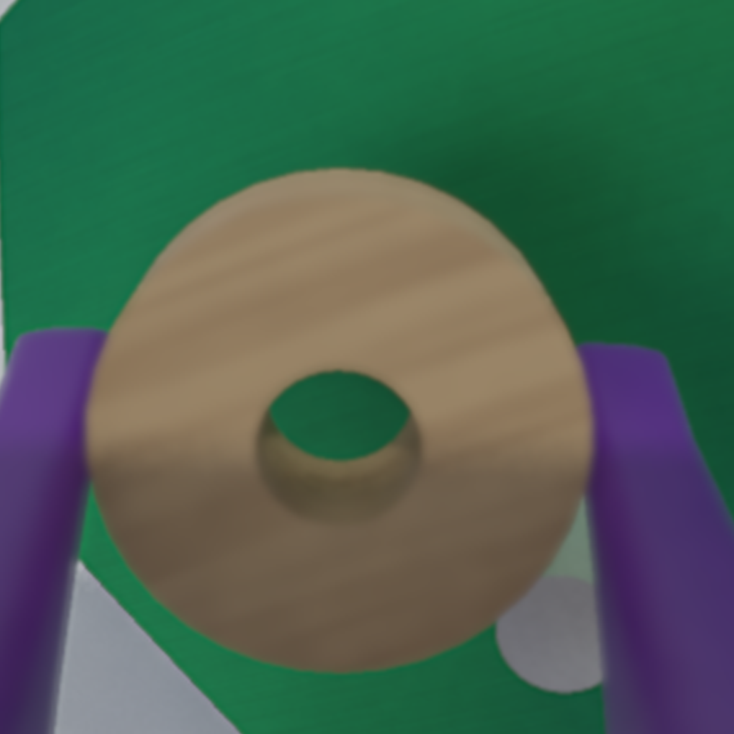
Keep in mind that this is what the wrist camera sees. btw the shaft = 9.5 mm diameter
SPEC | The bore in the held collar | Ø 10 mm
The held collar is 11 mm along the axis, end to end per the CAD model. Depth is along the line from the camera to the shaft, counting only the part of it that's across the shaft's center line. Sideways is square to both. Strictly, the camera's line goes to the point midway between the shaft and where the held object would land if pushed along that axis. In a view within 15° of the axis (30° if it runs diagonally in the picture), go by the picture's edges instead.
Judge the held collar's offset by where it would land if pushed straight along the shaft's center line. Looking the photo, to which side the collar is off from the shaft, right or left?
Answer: Left
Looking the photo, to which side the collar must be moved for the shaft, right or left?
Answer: Right
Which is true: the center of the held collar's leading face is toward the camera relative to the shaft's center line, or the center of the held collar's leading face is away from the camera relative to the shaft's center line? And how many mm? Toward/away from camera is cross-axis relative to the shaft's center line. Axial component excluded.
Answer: toward, 10.9 mm
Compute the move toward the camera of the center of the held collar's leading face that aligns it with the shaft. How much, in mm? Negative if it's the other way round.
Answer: -10.9
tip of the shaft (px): (561, 634)
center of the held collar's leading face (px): (340, 392)
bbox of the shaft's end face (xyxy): [497, 575, 625, 690]
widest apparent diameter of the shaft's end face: 129 px
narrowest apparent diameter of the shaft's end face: 114 px
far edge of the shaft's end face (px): (532, 683)
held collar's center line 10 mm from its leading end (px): (338, 442)
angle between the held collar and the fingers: 24°
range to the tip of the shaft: 10.0 cm
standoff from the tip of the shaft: 3.9 mm
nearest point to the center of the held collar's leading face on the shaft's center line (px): (554, 659)
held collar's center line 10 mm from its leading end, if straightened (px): (296, 440)
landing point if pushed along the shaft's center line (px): (355, 376)
